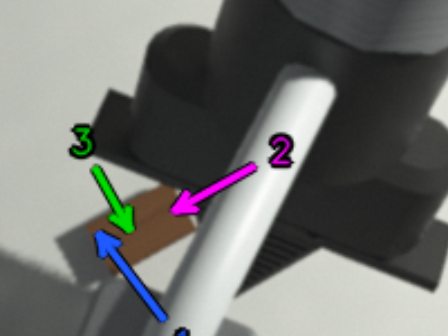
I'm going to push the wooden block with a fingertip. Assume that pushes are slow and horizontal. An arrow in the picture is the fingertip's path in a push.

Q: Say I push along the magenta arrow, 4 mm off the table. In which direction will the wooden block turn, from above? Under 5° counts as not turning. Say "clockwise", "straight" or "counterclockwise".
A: straight
